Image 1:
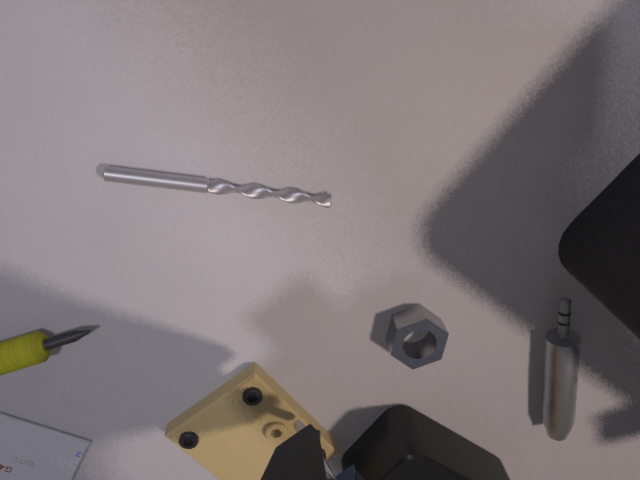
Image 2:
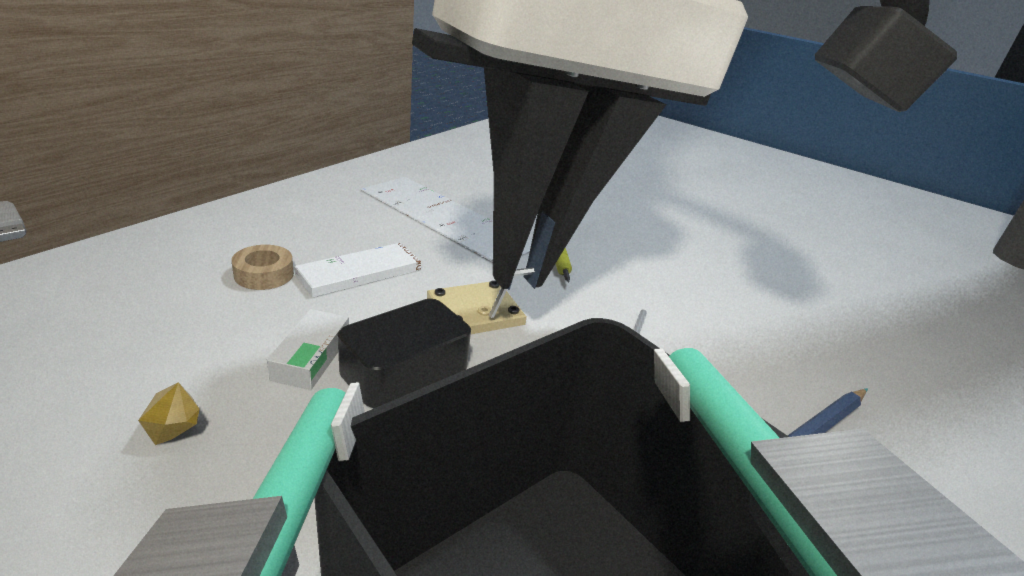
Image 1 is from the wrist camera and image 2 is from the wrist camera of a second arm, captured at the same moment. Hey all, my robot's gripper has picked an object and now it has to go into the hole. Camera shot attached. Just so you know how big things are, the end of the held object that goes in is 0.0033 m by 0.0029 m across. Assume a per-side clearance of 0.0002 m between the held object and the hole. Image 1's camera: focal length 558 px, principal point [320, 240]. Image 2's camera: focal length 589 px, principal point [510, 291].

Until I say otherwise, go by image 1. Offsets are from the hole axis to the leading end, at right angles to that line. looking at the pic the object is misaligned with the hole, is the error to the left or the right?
to the right

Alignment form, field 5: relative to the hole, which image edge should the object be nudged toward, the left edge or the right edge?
Left edge

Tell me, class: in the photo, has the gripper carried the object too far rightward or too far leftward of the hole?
It has carried it too far rightward.

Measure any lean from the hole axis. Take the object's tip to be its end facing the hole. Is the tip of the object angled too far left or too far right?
Too far left

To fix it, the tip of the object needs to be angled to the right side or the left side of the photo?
It needs to be angled to the right side.

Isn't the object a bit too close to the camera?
Yes

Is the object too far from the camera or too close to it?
Too close to the camera, by 5 mm.

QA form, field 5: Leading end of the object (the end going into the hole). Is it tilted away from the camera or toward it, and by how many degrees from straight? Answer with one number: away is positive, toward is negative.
14°
